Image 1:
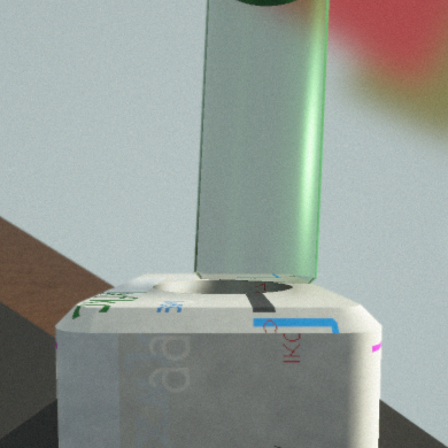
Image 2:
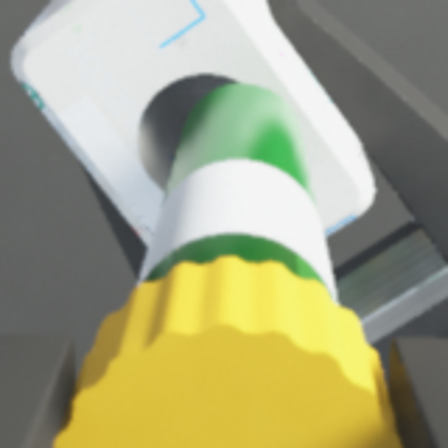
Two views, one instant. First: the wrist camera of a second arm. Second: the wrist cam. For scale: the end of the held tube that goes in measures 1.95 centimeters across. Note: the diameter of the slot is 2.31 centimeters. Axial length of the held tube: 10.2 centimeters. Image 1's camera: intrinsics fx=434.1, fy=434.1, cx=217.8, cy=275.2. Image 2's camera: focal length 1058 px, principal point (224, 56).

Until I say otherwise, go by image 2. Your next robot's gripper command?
Swing the held tube's rear end 6° away from the viewer, pivoting on its tip. Move the held tube 5.9 mm to the left. Then push it straight in.
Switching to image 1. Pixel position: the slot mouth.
(222, 285)
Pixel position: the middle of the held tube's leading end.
(254, 281)
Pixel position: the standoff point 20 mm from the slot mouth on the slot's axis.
(222, 164)
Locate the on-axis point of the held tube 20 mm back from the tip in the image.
(260, 156)
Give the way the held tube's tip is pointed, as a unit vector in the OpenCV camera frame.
[-0.05, 1.00, -0.02]
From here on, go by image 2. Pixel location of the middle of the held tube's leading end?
(242, 140)
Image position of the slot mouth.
(206, 140)
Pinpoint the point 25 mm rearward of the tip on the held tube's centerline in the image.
(240, 182)
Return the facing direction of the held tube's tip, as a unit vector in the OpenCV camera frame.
[0.03, -0.15, 0.99]
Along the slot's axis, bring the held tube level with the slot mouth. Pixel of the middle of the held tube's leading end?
(242, 138)
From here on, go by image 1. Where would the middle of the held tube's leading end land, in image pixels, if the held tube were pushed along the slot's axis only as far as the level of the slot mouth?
(254, 287)
